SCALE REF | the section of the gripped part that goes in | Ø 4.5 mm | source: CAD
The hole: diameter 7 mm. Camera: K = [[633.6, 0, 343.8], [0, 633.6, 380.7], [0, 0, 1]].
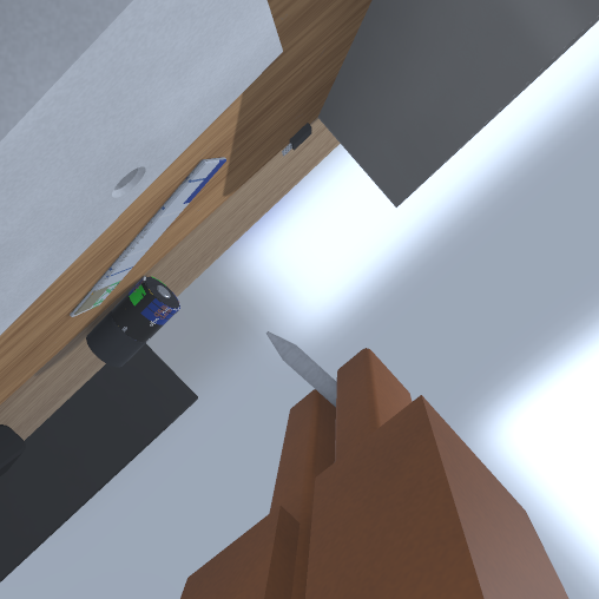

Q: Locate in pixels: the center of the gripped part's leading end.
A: (267, 332)
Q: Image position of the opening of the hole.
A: (129, 182)
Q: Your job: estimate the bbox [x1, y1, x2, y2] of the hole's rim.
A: [116, 170, 141, 194]
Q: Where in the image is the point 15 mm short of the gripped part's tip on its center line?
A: (315, 376)
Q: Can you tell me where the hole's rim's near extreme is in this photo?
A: (125, 178)
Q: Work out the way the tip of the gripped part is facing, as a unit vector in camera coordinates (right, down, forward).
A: [-0.70, -0.64, -0.32]
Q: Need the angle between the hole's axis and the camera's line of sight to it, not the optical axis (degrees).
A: 73
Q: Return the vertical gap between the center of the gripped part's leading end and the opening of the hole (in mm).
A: 42
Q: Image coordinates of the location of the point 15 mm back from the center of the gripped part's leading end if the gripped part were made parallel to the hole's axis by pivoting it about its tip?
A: (313, 381)
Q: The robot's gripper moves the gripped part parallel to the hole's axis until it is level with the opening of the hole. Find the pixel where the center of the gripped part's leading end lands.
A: (129, 185)
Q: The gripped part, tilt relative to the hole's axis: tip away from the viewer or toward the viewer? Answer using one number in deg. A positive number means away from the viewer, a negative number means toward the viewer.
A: -11
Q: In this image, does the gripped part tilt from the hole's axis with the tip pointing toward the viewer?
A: Yes
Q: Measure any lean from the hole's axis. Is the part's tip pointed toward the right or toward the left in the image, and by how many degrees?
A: Toward the left, 5°
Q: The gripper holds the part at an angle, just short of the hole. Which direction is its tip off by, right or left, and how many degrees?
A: Left, 5 degrees
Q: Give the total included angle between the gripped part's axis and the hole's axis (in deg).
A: 12
